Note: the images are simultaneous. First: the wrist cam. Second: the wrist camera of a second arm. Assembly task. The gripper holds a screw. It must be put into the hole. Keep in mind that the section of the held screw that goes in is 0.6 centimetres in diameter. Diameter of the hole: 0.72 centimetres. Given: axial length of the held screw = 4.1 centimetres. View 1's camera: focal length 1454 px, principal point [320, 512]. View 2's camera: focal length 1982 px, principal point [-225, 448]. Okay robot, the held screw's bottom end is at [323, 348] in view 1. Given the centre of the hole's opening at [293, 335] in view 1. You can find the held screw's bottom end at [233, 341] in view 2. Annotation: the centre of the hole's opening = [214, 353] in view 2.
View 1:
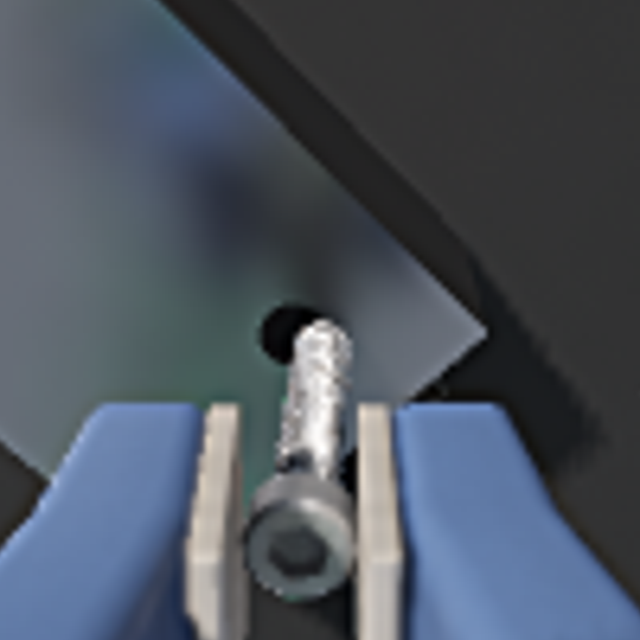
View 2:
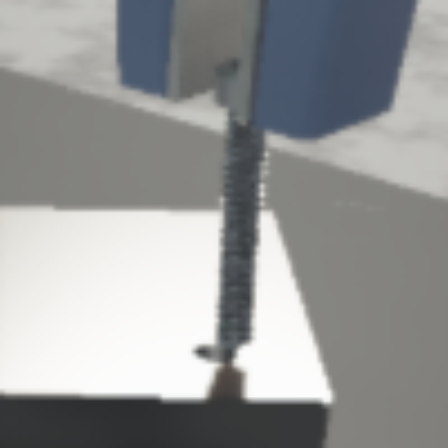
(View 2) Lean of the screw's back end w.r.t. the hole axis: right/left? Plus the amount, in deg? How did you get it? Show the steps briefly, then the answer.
Tip at [233, 341]
30 mm back along its center line: [245, 143]
If it were straight, that would be at [254, 146]
The difference has a component of 9.0 px left
At about 7.39 px/mm, that's 9.0 / 7.39 = 1.2 mm
Its back end leans asin(1.2 / 30) = 2° that way, so its tip points right
Final answer: left, 2°
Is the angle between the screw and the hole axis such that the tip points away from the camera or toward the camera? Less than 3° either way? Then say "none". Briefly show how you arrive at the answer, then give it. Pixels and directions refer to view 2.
If it were straight, the screw would be seen about 64° from end-on
It's seen about 66° from end-on
Its back end leans 66 - 64 = 2° away from the camera, so its tip points toward the camera
Final answer: none
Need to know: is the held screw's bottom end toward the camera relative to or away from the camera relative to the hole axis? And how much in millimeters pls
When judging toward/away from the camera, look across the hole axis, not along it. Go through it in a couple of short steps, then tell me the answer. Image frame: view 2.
View 2: tip at [233, 341], hole at [214, 353]
View 1: tip at [323, 348], hole at [293, 335]
Let g be the gap along the axis, d the offset away from view 2's camera, and s the offset to the right in view 2
s ≈ 2.5 mm
In view 2 it looks 1.9 mm out along the axis: 0.9 g + 0.44 d = 1.9
In view 1 it looks 1.2 mm out along the axis: 0.39 g - 0.72 d - 0.58 s = 1.2
Solving: g = 3.1 mm, d = -2.0 mm
Final answer: toward, 2.0 mm
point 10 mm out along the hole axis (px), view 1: [291, 374]
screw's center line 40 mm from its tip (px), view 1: [298, 546]
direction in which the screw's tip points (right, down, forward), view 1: [0.05, -0.49, 0.87]
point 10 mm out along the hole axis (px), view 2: [220, 291]
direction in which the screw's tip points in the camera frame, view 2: [0.05, 0.89, 0.45]
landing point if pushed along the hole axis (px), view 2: [231, 360]
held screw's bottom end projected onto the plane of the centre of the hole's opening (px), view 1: [323, 336]
